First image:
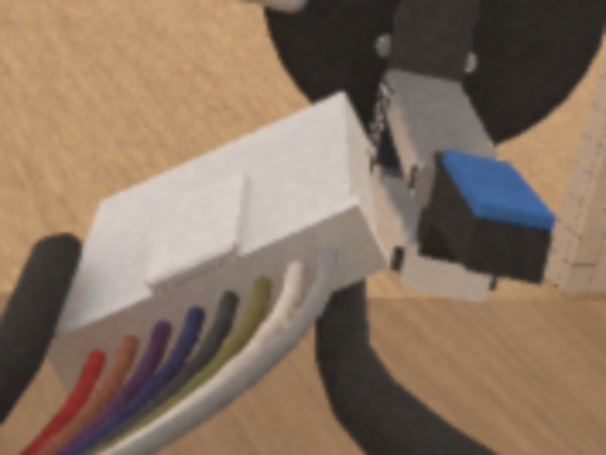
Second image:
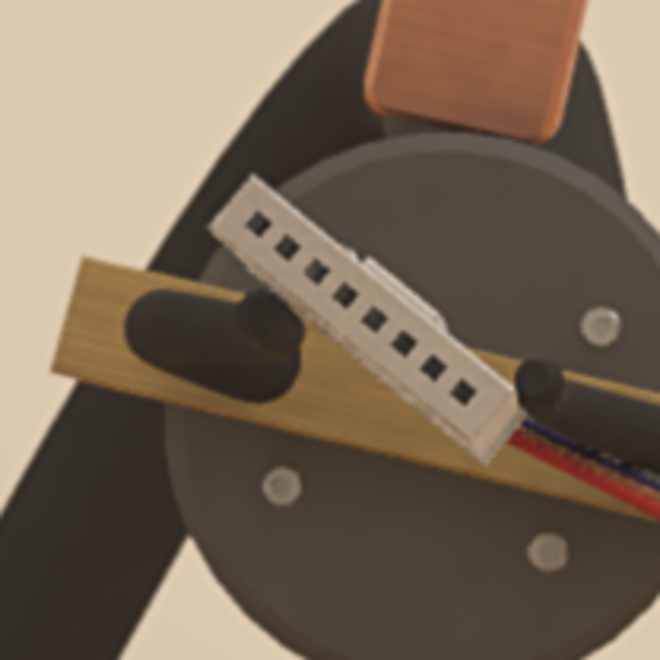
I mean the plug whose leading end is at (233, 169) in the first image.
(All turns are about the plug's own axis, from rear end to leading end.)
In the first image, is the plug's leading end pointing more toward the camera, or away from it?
Away
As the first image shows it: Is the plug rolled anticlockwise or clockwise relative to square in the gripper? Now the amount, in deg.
Anticlockwise, 26°
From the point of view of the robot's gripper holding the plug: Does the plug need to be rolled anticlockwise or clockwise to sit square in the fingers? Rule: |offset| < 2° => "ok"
Clockwise
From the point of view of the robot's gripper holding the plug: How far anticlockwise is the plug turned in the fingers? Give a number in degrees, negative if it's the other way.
+26
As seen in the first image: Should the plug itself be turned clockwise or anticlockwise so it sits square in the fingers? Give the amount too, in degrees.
Clockwise, 26°
